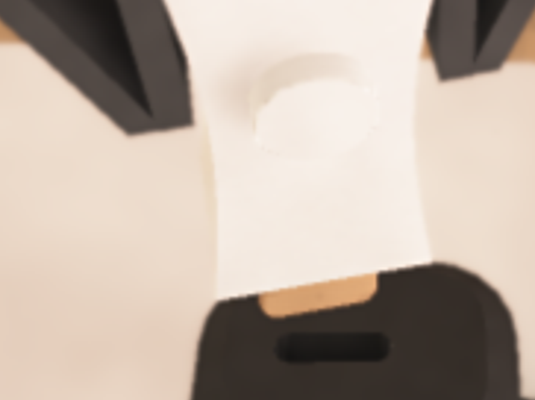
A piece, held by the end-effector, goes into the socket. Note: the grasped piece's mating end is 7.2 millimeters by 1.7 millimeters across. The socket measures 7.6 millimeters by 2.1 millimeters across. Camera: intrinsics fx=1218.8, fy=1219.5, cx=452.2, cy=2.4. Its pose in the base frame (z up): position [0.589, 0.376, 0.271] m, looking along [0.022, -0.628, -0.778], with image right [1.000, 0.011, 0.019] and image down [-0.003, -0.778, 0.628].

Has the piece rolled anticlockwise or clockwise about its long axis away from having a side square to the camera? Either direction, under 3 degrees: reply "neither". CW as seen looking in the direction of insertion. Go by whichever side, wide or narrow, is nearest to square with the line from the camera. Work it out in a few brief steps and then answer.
Across its leading end, its midline runs from (262, 307) to (374, 287)
Square to the camera, that would run from (261, 303) to (375, 291)
So it's rolled about 5° anticlockwise
So: anticlockwise
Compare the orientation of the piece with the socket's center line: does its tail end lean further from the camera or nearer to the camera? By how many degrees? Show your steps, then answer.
Leading end at (319, 297)
20 mm back along its center line: (303, 90)
If it were straight, that would be at (293, 92)
The difference has a component of 0.8 px further from the camera
At about 14.91 px/mm, that's 0.8 / 14.91 = 0.1 mm
Its tail end leans asin(0.1 / 20) = 0° that way
So: 0 degrees
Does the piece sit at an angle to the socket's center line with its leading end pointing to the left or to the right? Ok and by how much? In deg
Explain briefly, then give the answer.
Leading end at (319, 297)
20 mm back along its center line: (303, 90)
If it were straight, that would be at (293, 92)
The difference has a component of 10.6 px to the right
At about 19.7 px/mm, that's 10.6 / 19.7 = 0.5 mm
Its tail end leans asin(0.5 / 20) = 1° that way, so its leading end points to the left
So: left, 1 degree
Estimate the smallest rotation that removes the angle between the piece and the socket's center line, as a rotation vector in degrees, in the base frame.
[0, 0, 1]
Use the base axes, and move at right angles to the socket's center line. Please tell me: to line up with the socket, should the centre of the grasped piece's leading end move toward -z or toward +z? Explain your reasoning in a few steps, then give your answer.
Move to the right ≈ 0.5 mm, along [0.99, 0.02, -0.16]
Move further from the camera ≈ -1.2 mm, along [-0.16, 0.12, -0.98]
z: 0.5 × -0.16 + -1.2 × -0.98 = 1.1 mm
So: +z
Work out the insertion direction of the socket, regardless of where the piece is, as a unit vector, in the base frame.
[0.00, -0.99, -0.12]
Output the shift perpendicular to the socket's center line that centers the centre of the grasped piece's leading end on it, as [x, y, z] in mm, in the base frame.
[0.7, -0.1, 1.1]
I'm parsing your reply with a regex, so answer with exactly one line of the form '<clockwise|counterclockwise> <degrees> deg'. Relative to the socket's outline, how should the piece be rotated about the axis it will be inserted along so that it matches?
clockwise 12 deg
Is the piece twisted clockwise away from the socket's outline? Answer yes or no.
No
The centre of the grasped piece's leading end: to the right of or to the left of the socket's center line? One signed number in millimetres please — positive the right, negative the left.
-0.5
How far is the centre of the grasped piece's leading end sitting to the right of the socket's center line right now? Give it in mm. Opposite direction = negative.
-0.5
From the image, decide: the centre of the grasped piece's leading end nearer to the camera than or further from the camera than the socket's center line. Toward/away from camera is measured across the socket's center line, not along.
further
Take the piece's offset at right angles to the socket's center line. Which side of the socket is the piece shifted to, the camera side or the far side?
The far side, 1.2 mm.
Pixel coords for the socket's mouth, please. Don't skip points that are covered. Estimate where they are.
(332, 347)
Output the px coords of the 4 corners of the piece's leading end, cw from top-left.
(260, 295), (372, 275), (377, 299), (263, 319)
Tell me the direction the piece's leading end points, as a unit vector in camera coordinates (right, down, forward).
[-0.04, 0.70, 0.71]
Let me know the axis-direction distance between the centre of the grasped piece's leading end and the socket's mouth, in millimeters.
4.3 mm
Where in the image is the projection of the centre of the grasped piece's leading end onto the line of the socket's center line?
(328, 313)
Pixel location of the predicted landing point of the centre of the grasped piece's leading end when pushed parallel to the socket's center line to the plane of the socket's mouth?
(323, 331)
